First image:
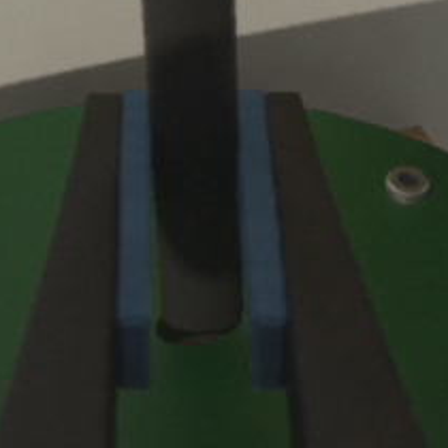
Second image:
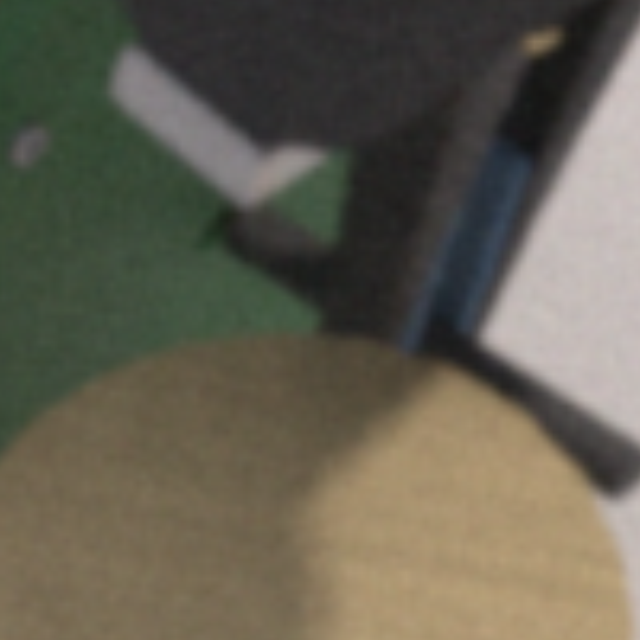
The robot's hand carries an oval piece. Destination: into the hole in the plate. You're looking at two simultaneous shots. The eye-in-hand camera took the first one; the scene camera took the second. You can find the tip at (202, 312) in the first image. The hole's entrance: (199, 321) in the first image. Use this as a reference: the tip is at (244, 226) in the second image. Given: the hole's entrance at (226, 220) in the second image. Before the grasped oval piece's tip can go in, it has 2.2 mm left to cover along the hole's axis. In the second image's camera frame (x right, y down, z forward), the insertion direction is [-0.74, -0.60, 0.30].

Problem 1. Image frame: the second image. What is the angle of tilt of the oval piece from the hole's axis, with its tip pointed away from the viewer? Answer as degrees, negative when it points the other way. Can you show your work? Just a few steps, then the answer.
Tip at (244, 226)
30 mm back along its center line: (493, 387)
If it were straight, that would be at (484, 407)
The difference has a component of 3.8 px toward the viewer
At about 3.6 px/mm, that's 3.8 / 3.6 = 1.1 mm
Its rear end leans asin(1.1 / 30) = 2° that way, so its tip points away from the viewer
=> 2
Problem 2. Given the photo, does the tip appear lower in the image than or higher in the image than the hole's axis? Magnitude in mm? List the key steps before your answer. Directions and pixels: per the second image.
Tip at (244, 226), hole at (226, 220)
Gap along the axis ≈ 2.2 mm
Pushed straight in, it lands at (226, 213)
Its miss has a component of 5.5 px toward the top of the picture
Scale that way ≈ 10.69 px/mm
Offset = 5.5 / 10.69 = 0.5 mm
=> higher, 0.5 mm
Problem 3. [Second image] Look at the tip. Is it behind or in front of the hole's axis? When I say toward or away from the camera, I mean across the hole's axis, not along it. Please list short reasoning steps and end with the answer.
The second image: tip at (244, 226), hole at (226, 220)
The first image: tip at (202, 312), hole at (199, 321)
Let g be the gap along the axis, d the offset away from the second image's camera, and s the offset downward in the second image
s ≈ -0.5 mm
In the second image it looks 1.7 mm out along the axis: 0.92 g + 0.38 d = 1.7
In the first image it looks 0.3 mm across the axis (right is positive): -0.69 d + 0.72 s = 0.3
Solving: g = 2.2 mm, d = -1.0 mm
=> in front
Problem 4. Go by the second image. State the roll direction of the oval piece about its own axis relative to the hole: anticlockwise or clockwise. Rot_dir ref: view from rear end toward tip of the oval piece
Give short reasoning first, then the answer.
Across its tip, its midline runs from (219, 244) to (268, 208)
Matched to the hole, that would run from (219, 252) to (269, 200)
So it's rolled about 17° clockwise
=> clockwise
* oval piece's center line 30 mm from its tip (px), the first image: (191, 62)
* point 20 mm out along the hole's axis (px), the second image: (385, 339)
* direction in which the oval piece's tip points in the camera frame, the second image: [-0.77, -0.55, 0.34]
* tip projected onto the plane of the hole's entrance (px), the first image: (202, 330)
